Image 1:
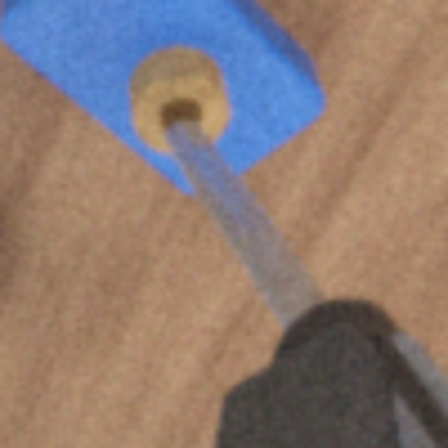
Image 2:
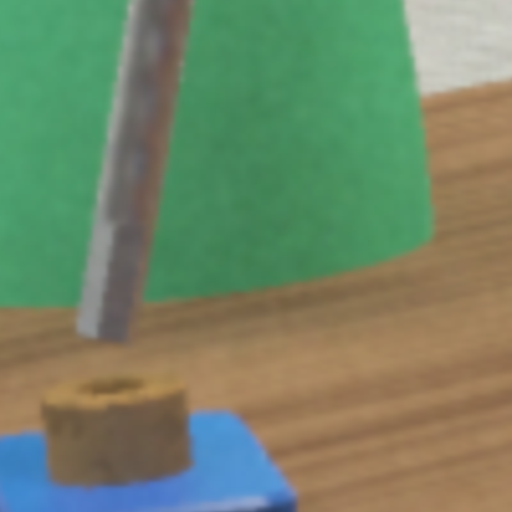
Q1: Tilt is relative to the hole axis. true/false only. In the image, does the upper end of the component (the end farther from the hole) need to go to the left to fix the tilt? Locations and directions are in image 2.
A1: true
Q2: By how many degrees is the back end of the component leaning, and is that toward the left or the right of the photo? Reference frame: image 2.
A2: 16°, toward the right.
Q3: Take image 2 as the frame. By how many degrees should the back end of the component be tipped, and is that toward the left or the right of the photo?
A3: 16°, toward the left.
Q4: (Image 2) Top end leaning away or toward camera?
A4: away
